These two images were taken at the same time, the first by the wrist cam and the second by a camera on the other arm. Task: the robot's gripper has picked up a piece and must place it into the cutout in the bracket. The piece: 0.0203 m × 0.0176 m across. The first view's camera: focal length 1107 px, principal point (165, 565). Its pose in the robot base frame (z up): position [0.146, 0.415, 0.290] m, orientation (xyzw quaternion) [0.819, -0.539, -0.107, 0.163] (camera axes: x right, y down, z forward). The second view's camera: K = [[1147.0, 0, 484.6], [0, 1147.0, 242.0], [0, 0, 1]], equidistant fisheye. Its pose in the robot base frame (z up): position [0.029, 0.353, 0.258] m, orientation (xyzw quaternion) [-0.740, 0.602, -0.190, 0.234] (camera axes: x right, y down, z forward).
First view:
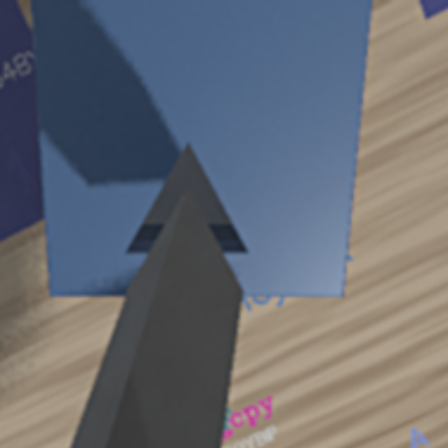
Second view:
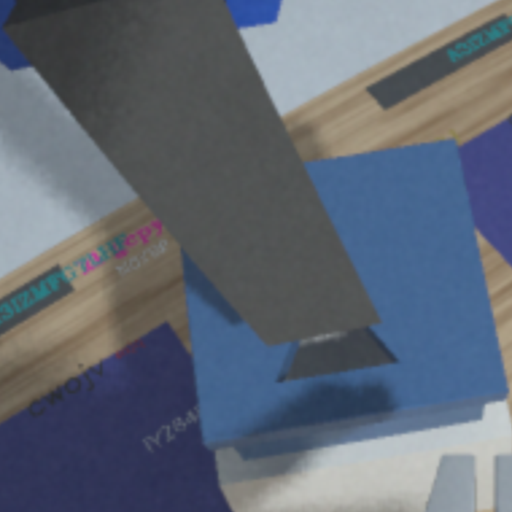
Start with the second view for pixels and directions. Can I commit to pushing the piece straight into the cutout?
No. Tilt the piece's tail end 6.3° to the right, pivoting on its tip. Then push it straight in.
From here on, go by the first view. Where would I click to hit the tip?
(186, 255)
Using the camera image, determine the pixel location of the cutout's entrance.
(187, 217)
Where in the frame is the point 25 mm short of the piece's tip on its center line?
(171, 312)
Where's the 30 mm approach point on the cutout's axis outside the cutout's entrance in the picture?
(190, 276)
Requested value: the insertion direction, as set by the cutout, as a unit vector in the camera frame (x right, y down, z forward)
[0.00, -0.58, 0.81]
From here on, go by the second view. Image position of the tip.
(319, 303)
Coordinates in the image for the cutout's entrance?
(331, 338)
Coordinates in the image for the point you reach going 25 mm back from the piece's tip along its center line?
(287, 251)
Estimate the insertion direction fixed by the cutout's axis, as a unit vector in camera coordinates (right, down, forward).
[-0.04, 0.38, 0.92]
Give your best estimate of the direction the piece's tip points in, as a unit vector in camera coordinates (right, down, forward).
[0.06, 0.36, 0.93]
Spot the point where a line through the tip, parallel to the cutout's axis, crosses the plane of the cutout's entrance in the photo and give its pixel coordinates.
(329, 338)
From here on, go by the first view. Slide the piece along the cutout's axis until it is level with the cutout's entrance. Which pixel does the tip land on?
(184, 217)
